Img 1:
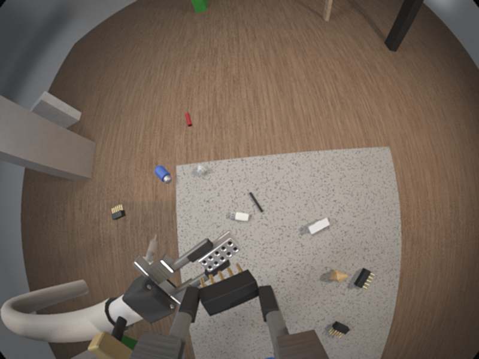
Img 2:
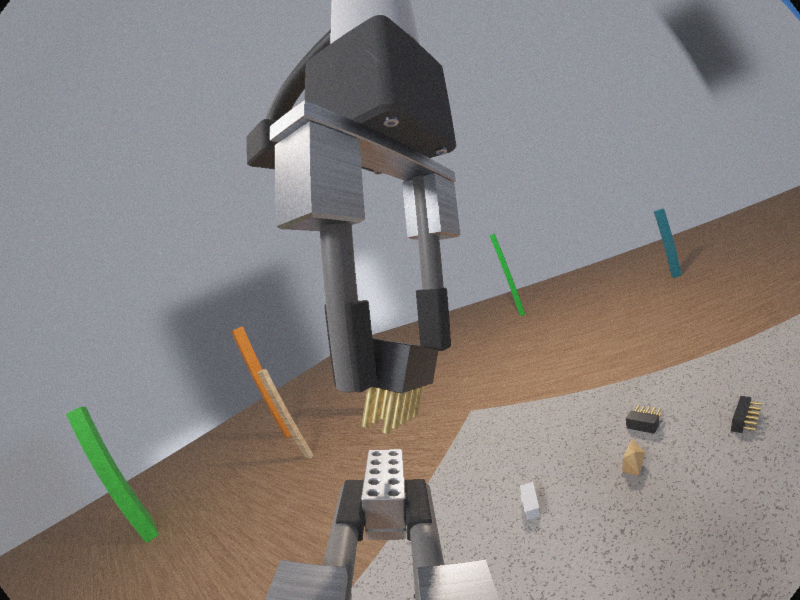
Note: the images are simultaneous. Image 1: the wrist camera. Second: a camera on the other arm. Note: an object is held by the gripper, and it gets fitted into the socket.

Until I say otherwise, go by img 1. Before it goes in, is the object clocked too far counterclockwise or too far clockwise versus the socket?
clockwise
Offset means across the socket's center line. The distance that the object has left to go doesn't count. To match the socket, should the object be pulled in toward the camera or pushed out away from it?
Pulled in
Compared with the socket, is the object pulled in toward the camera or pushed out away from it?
Pushed out
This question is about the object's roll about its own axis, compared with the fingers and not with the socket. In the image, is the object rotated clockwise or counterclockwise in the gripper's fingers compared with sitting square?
counterclockwise
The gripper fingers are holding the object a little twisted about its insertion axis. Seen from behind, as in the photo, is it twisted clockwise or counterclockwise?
Counterclockwise
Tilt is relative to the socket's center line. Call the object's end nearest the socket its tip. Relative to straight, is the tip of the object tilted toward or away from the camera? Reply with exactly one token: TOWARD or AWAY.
TOWARD
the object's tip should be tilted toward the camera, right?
no
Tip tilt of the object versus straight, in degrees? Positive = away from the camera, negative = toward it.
-4°
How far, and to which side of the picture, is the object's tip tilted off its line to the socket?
13° to the left
